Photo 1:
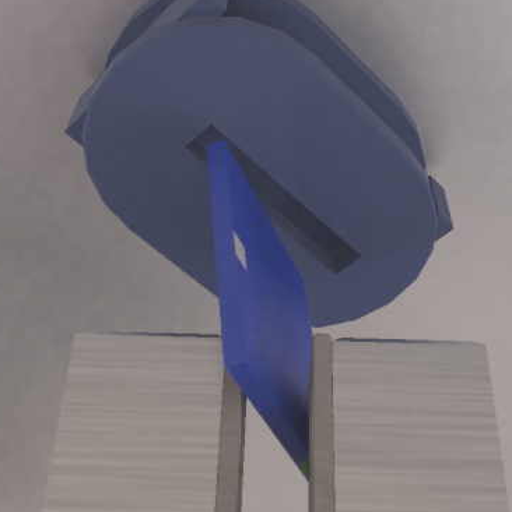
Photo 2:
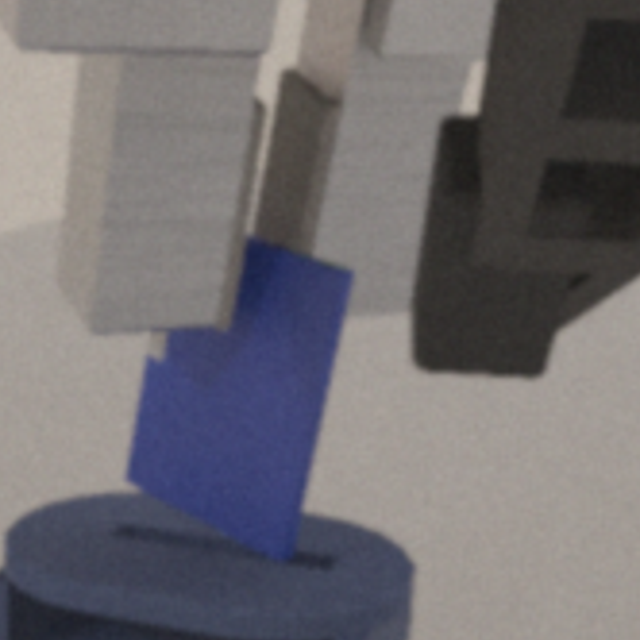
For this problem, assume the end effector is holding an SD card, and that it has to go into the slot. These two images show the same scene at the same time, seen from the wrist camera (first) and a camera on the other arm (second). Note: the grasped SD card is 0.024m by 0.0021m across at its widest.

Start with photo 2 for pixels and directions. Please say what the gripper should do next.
Swing the SD card's back end 9° left, pivoting on its leading end. Roll it 22° counterclockwise, as seen from its back end. Shift the SD card 2.2 mm right. Then guide it straight in.

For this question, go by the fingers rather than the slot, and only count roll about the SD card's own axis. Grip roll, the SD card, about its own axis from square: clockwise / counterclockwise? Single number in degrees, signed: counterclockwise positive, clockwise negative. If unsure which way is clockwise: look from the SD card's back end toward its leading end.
23

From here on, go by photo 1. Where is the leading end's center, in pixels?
[257, 216]

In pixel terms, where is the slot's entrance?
[277, 203]

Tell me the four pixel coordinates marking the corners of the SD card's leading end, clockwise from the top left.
[206, 145], [223, 137], [302, 277], [287, 283]

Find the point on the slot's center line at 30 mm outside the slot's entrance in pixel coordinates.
[271, 379]

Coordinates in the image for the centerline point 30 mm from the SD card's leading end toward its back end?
[286, 421]

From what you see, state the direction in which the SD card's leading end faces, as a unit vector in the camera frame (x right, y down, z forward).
[-0.08, -0.66, 0.75]

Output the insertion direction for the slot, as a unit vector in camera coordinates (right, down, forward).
[0.04, -0.59, 0.80]

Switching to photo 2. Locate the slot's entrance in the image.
[223, 546]

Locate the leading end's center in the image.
[204, 519]

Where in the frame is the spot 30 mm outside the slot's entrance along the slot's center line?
[233, 283]

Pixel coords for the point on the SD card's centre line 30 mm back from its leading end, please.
[256, 258]

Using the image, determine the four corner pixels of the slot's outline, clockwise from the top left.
[109, 535], [124, 523], [340, 557], [330, 571]

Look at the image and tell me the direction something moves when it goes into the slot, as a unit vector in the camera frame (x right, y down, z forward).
[-0.04, 0.95, 0.31]

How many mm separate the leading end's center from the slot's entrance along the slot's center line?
3.4 mm

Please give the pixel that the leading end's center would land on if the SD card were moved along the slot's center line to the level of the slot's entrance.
[204, 547]

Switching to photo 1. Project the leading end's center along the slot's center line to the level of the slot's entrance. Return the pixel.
[258, 200]

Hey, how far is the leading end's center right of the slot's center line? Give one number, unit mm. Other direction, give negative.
-2.2

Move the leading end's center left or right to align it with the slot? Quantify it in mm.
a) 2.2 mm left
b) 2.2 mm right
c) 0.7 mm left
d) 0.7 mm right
b

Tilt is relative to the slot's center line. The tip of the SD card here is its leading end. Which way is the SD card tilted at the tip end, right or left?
Left
